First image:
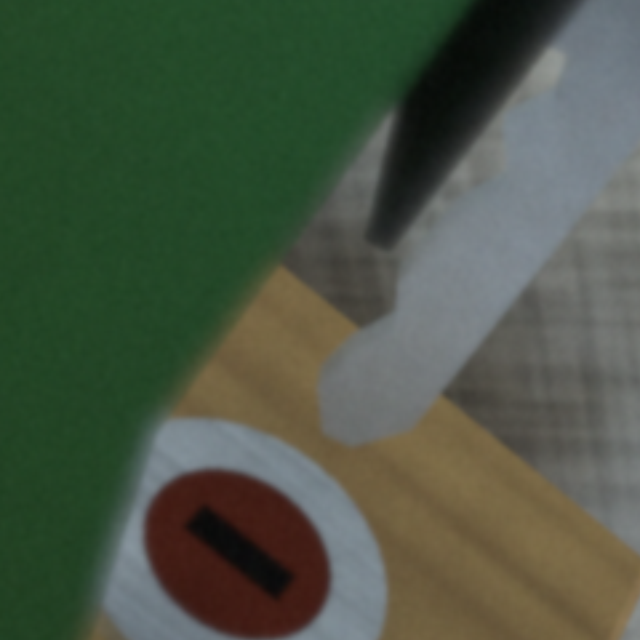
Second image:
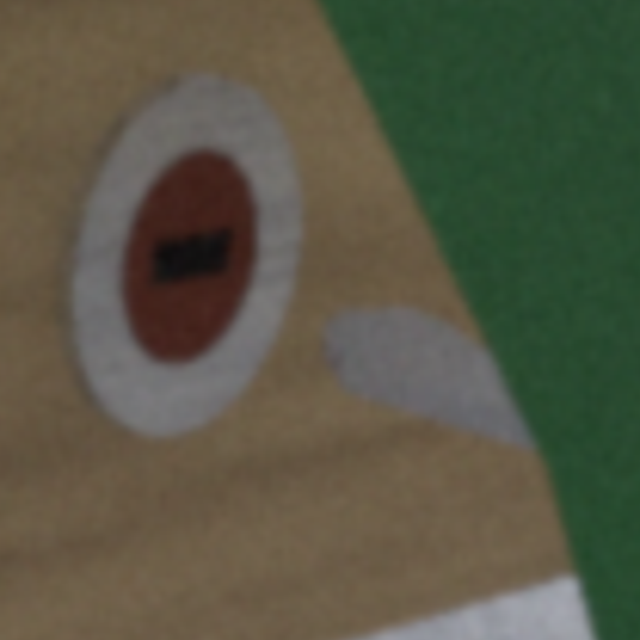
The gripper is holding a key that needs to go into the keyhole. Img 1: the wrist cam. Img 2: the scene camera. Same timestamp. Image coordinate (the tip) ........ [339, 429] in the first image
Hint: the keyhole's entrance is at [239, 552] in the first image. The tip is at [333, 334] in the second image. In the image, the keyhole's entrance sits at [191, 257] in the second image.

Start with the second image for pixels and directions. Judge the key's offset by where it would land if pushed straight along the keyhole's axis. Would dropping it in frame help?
No
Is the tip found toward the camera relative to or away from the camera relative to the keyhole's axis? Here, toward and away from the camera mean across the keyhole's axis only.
away
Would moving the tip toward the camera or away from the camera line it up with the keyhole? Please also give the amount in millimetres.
0.7 mm toward
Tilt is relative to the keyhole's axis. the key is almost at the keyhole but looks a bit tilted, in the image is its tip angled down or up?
its tip is angled up.
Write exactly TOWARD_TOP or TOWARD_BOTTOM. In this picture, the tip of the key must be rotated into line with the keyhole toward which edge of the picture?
TOWARD_BOTTOM
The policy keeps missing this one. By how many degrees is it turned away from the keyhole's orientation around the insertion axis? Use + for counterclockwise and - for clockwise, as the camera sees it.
21°
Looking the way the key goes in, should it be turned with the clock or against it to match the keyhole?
With it
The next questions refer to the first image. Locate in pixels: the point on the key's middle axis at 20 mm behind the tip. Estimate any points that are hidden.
[516, 198]
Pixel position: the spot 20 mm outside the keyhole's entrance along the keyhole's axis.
[404, 349]
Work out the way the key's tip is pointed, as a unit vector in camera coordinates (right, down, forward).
[-0.59, 0.72, 0.37]
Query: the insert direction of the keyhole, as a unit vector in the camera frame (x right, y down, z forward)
[-0.59, 0.68, 0.42]
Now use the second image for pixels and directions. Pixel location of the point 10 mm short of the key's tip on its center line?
[482, 379]
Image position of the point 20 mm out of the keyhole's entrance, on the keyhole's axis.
[479, 324]
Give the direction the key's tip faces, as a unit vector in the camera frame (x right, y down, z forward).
[-0.78, -0.21, 0.59]
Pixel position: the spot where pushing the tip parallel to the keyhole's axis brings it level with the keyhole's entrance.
[188, 299]
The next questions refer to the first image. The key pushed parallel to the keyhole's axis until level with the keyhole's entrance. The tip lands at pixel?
[258, 528]
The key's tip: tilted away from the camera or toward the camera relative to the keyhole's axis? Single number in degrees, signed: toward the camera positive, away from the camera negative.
3
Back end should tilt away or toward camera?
toward
